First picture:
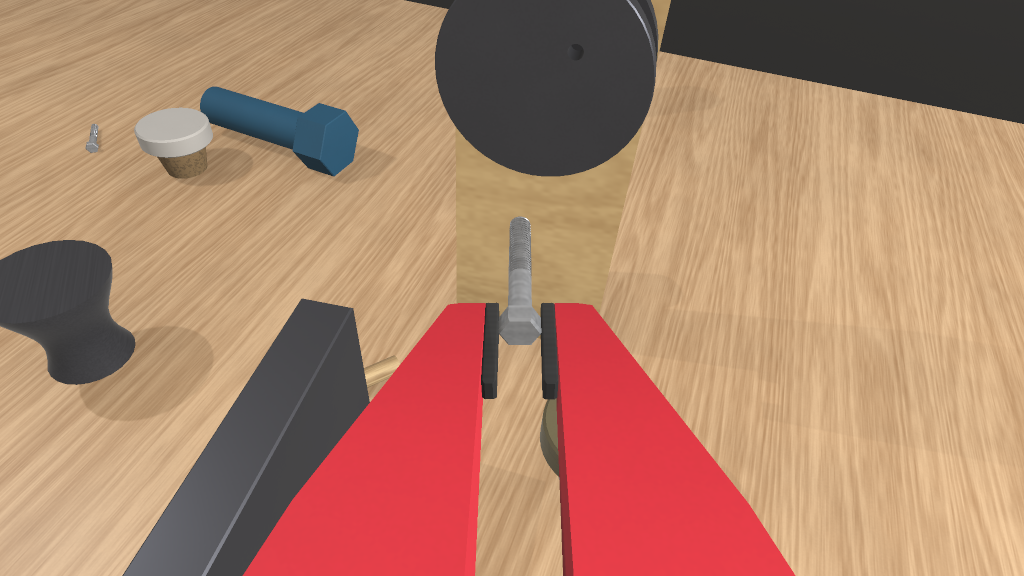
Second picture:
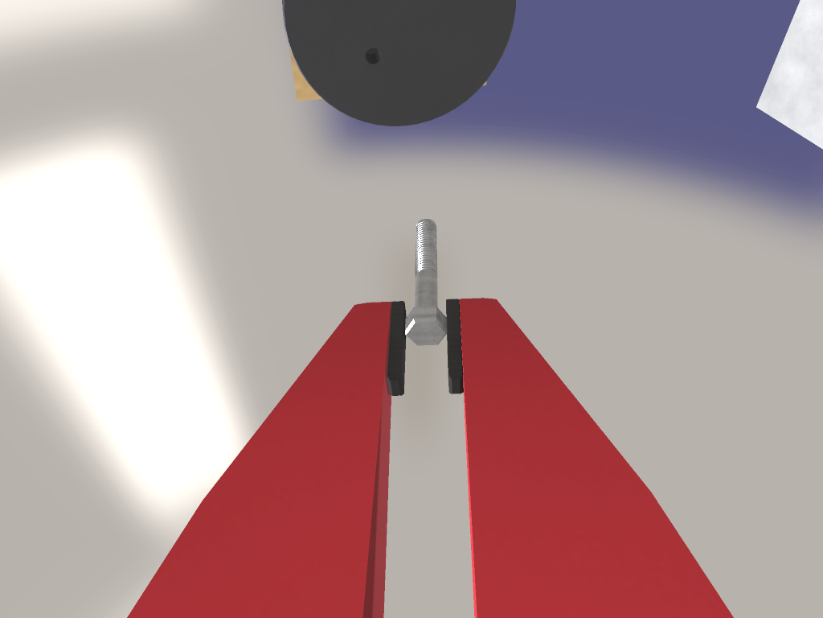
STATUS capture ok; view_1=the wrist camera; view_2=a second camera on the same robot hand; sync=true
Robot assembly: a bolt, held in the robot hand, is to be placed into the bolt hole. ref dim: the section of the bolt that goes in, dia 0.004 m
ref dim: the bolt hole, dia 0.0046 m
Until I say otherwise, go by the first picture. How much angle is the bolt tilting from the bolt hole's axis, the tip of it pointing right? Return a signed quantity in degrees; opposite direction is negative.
-10
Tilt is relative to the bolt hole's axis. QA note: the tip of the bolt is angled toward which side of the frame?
Left
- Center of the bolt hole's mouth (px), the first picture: (575, 52)
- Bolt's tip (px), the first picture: (520, 224)
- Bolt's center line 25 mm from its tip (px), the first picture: (519, 320)
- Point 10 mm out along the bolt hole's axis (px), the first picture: (571, 67)
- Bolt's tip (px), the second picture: (426, 226)
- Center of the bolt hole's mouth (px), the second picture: (373, 56)
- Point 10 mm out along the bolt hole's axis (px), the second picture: (377, 70)
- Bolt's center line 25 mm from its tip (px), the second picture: (426, 320)
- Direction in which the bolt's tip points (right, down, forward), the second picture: [0.01, -0.70, 0.71]
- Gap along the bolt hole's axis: 81 mm
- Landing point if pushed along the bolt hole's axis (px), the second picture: (374, 56)
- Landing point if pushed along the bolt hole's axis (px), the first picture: (574, 52)
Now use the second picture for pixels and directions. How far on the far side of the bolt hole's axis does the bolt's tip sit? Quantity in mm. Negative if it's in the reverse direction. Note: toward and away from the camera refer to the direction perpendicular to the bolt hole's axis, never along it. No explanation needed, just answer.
0
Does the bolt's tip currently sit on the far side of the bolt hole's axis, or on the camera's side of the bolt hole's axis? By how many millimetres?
0 mm
